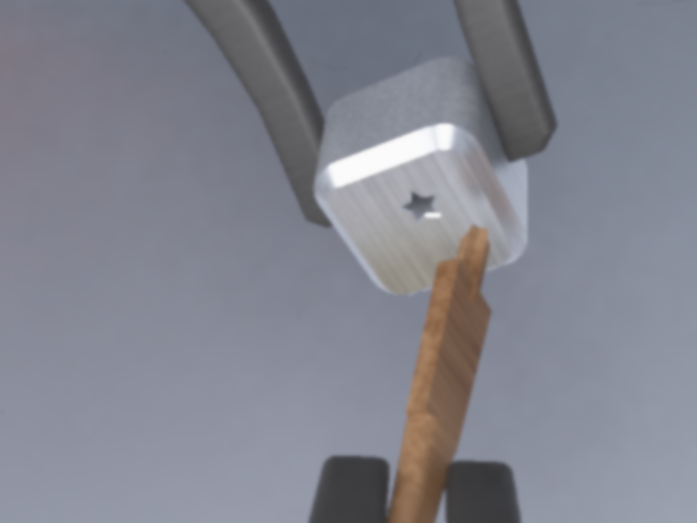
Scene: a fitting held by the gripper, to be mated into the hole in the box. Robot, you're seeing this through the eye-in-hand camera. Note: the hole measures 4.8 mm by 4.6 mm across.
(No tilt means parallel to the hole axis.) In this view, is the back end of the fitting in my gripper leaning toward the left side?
Yes
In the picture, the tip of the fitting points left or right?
right
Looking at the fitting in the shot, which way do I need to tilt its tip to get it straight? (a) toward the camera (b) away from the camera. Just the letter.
b
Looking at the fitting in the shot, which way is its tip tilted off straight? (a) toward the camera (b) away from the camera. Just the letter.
a
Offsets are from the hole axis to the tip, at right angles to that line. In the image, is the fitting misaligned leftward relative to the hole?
No
